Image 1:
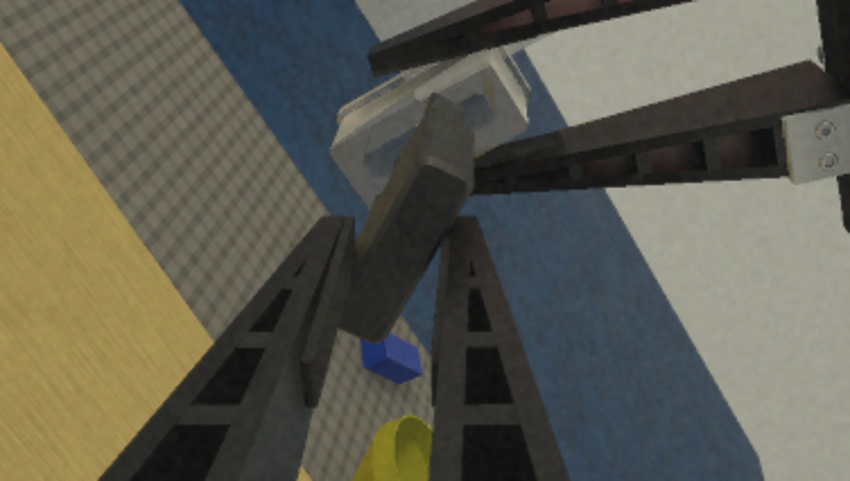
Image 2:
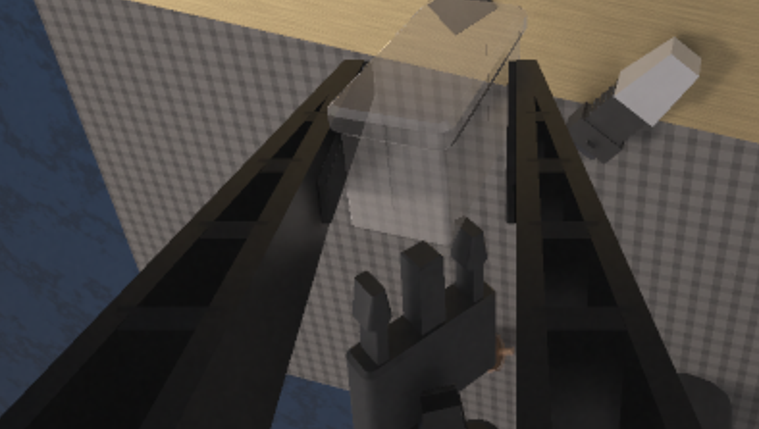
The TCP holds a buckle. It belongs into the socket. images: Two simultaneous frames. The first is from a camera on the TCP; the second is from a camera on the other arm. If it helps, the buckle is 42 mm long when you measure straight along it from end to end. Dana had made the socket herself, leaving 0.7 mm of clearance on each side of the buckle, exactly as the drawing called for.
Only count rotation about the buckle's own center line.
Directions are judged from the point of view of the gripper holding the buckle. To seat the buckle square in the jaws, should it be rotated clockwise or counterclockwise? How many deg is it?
Counterclockwise, 29°
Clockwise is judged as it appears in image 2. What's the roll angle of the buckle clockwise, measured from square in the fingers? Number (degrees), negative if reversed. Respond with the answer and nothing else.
-29
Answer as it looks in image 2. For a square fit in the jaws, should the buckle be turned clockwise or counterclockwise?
Clockwise
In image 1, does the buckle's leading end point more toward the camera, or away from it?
Away
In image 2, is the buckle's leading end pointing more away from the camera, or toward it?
Toward
